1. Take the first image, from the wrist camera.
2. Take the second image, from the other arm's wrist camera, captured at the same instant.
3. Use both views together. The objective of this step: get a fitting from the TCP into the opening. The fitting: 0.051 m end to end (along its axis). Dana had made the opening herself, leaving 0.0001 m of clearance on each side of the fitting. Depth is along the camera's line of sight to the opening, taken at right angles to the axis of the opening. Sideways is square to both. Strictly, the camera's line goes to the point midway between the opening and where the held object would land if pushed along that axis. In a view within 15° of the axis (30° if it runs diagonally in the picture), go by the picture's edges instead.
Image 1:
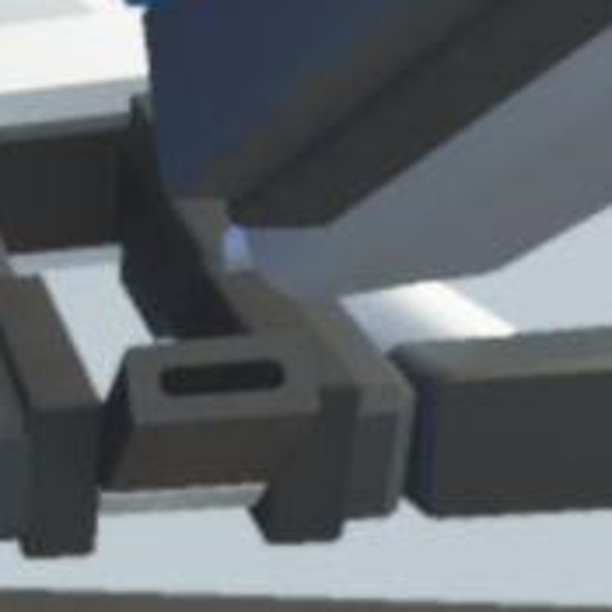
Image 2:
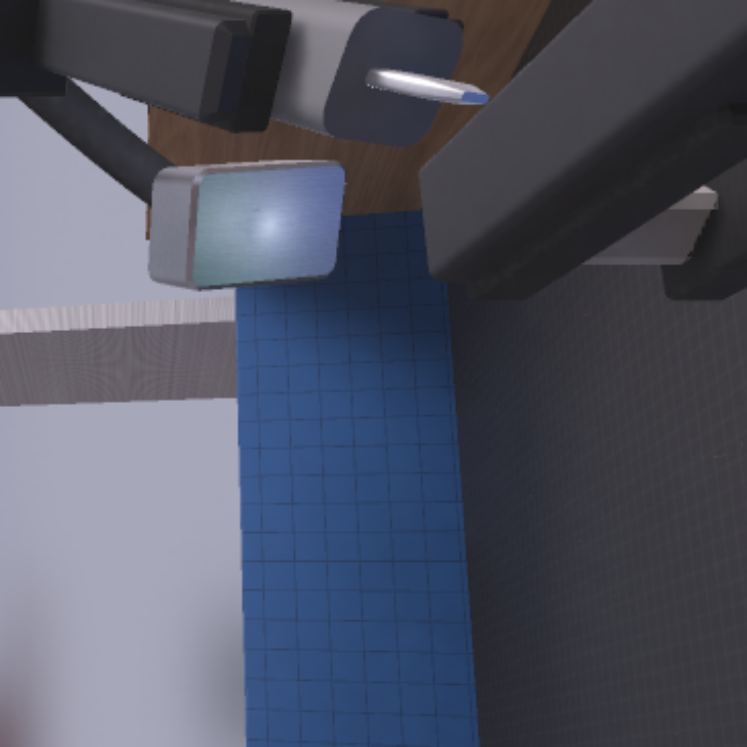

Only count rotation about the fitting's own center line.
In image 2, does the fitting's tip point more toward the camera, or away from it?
toward

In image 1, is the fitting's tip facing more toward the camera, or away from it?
away

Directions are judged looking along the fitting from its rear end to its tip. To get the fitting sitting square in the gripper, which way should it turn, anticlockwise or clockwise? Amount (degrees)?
8° clockwise
